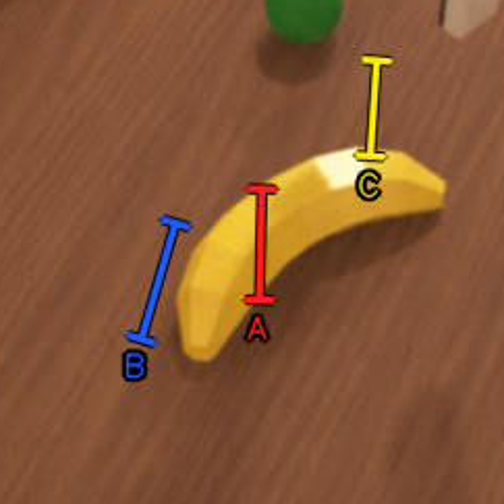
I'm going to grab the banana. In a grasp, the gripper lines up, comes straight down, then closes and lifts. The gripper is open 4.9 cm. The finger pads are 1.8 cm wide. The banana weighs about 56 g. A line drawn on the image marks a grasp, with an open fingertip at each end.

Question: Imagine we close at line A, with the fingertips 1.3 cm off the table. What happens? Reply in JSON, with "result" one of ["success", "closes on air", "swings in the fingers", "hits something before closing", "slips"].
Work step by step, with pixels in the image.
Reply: Open fingertips: (261, 189) and (259, 300)
Way in: a finger hits the banana at (285, 173).
Answer: {"result": "hits something before closing"}
